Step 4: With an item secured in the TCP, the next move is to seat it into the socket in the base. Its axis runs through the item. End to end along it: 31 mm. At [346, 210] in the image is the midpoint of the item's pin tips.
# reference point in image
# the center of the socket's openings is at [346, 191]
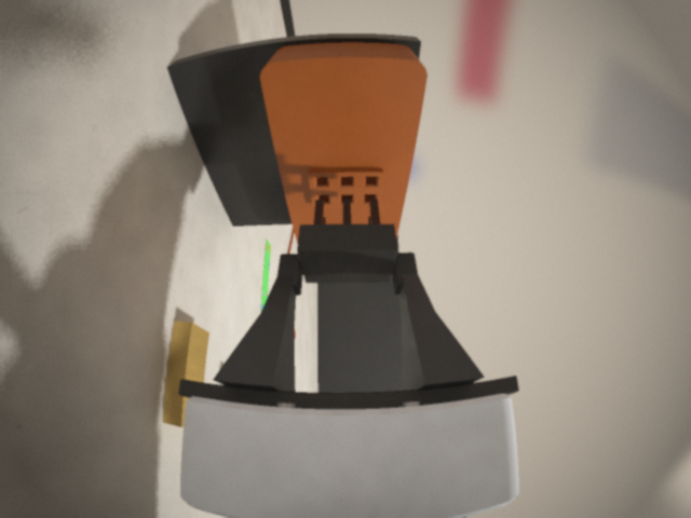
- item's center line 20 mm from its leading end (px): [347, 245]
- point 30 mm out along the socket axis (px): [347, 238]
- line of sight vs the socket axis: 43°
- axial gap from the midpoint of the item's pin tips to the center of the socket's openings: 14.4 mm
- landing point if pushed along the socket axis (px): [346, 189]
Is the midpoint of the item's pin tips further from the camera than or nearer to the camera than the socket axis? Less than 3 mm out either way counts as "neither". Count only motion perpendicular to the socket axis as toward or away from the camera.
neither
